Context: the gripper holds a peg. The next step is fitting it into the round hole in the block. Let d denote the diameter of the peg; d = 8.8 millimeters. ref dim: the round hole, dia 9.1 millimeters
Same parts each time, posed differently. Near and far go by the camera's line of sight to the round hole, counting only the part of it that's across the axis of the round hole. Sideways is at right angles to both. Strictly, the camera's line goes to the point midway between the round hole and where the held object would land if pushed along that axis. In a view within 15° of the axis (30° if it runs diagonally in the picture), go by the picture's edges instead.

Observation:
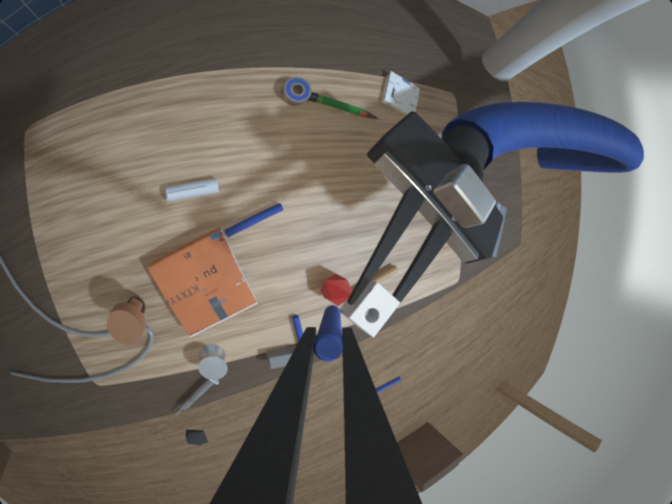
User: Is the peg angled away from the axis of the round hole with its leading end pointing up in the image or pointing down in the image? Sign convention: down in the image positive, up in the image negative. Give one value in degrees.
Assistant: -7

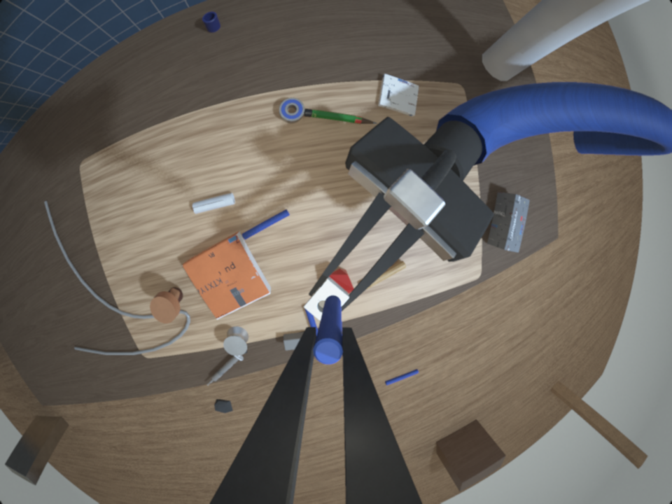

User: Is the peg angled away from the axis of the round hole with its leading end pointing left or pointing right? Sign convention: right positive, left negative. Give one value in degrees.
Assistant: 0
